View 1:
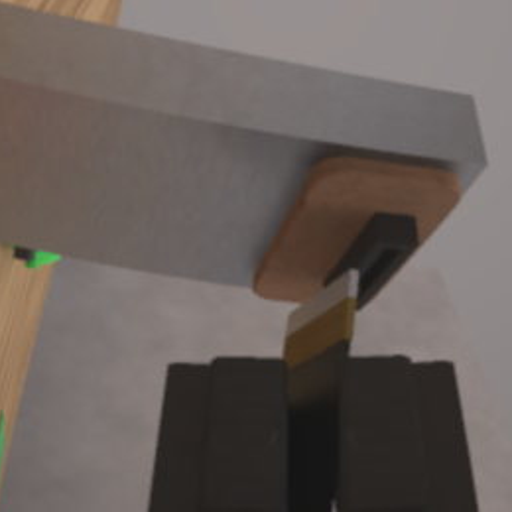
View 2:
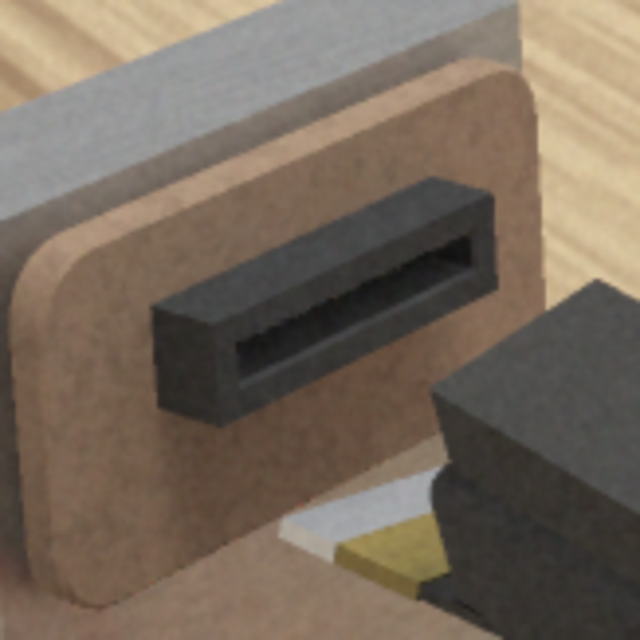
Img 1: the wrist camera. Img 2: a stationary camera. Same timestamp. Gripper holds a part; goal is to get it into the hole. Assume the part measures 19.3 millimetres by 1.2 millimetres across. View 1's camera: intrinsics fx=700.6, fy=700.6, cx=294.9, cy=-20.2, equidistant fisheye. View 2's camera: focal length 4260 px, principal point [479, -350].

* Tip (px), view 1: [321, 294]
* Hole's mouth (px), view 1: [367, 280]
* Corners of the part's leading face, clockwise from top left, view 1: [288, 314], [351, 268], [358, 271], [295, 316]
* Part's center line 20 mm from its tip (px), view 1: [304, 427]
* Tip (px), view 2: [389, 492]
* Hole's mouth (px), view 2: [361, 306]
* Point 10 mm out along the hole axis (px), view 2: [491, 344]
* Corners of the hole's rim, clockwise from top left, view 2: [239, 345], [473, 233], [475, 269], [242, 383]
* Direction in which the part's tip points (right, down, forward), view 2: [-0.77, -0.23, 0.59]
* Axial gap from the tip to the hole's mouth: 5.2 mm
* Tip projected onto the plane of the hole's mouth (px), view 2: [323, 470]
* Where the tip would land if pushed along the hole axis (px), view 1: [320, 262]

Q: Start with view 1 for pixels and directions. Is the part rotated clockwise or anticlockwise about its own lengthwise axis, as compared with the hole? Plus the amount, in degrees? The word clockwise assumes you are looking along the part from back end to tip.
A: 10° clockwise

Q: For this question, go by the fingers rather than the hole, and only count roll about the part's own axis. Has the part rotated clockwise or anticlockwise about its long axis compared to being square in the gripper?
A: Clockwise

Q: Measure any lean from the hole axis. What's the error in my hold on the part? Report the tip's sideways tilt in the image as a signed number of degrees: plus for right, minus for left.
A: 7°

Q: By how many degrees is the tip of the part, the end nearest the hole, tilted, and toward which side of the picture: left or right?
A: 7° to the right

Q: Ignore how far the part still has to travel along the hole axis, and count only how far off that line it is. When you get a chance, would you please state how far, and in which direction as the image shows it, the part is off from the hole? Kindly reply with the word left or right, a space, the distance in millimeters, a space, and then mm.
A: left 6.9 mm

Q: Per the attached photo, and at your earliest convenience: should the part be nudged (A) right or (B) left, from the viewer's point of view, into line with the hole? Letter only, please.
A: A

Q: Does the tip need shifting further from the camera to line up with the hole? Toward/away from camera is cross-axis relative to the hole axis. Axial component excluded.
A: Yes
